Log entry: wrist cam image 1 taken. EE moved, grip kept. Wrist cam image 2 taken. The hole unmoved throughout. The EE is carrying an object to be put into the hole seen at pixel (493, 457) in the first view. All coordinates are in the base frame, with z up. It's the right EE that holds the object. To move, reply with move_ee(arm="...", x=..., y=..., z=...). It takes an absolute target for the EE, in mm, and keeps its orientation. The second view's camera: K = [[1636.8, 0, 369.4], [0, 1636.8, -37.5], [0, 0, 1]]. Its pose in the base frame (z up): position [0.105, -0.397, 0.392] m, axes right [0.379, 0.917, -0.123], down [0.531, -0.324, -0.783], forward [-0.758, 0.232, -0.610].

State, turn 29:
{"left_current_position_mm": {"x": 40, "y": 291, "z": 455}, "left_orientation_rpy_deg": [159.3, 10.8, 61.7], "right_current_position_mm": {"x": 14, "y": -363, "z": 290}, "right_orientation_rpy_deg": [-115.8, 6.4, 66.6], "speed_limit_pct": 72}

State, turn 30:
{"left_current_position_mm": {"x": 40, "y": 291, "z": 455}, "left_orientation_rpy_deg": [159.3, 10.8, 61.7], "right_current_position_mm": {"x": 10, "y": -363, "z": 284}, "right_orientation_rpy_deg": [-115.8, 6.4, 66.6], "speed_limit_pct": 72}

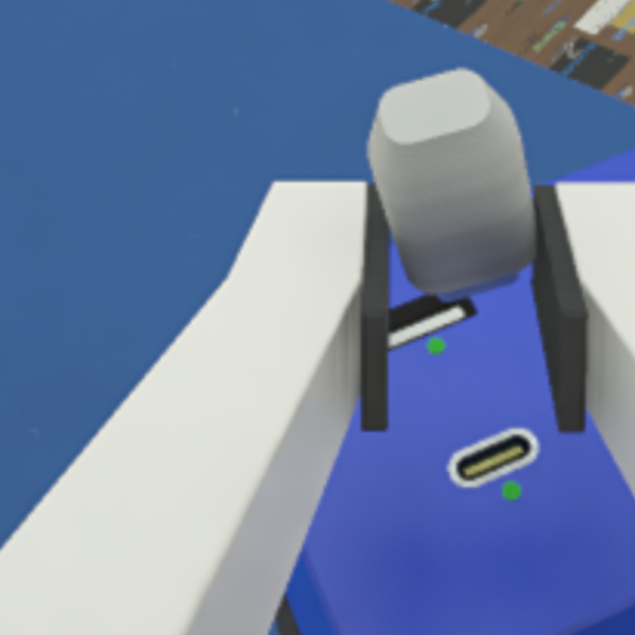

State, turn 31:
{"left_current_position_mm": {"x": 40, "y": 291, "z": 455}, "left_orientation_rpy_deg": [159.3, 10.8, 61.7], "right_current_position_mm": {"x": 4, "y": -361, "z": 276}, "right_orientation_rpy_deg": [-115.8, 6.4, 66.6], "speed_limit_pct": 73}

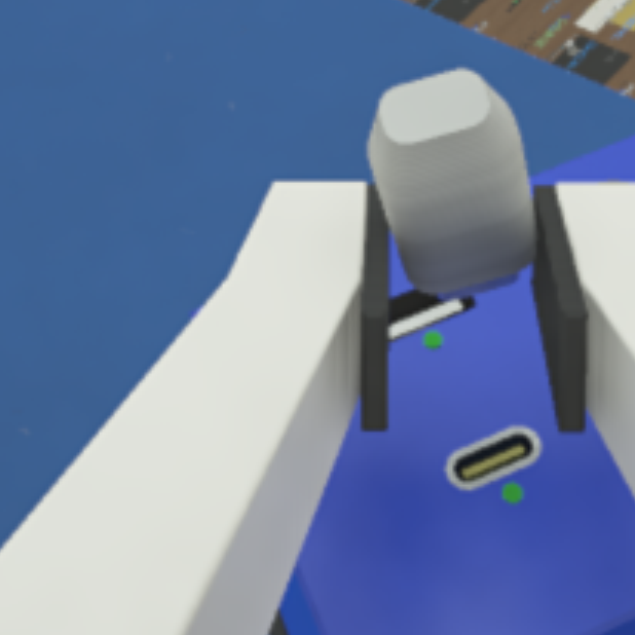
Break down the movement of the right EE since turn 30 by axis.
{"x": -6, "y": 2, "z": -8}
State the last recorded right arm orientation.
[-115.8, 6.4, 66.6]
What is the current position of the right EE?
{"x": 4, "y": -361, "z": 276}
